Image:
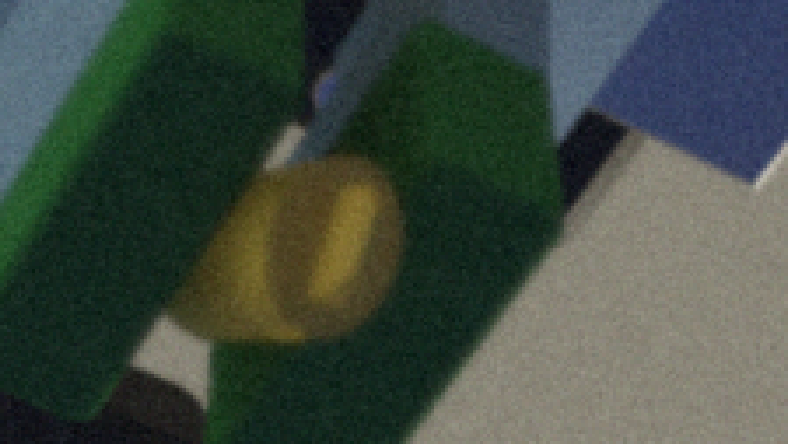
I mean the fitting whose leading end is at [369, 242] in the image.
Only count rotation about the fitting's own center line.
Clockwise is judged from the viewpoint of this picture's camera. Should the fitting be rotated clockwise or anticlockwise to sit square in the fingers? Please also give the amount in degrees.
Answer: clockwise, 5°
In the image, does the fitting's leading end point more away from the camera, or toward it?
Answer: toward
